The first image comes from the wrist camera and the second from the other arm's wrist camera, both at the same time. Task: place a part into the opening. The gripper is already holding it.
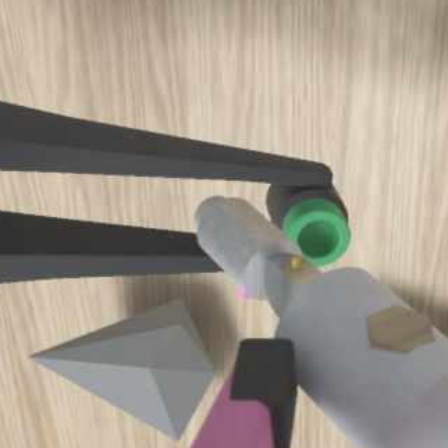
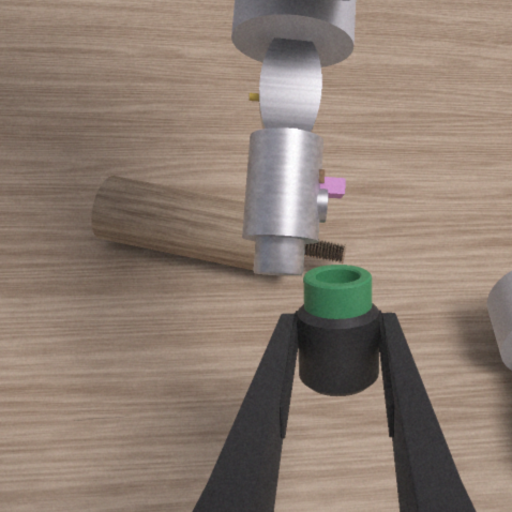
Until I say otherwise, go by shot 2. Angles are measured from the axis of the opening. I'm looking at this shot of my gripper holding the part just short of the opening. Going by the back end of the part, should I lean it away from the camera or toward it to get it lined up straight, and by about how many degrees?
Toward the camera, 23.1°

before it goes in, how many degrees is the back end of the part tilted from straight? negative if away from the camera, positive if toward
-23.1°

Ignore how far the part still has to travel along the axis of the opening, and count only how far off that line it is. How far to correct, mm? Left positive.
-11 mm

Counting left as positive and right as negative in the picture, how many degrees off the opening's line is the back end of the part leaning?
-4.4°

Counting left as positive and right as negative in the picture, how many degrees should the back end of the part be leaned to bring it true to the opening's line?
4.4°

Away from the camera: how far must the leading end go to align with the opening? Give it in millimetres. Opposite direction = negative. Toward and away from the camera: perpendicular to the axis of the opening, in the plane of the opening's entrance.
25
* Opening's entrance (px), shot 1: (319,239)
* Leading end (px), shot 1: (212,213)
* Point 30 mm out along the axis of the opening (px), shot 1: (350,308)
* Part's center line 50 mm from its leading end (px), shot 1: (358,350)
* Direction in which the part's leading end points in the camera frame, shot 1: [-0.62, -0.47, 0.63]
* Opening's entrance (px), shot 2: (337,274)
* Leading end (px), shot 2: (278,274)
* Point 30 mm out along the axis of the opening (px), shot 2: (335,133)
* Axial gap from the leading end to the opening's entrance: 9 mm
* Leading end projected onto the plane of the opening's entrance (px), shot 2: (280,327)
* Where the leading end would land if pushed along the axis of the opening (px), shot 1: (208,194)

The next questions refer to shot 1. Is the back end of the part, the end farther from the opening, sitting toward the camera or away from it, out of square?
Away from it

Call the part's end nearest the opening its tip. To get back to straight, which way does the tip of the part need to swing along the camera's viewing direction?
Away from the camera
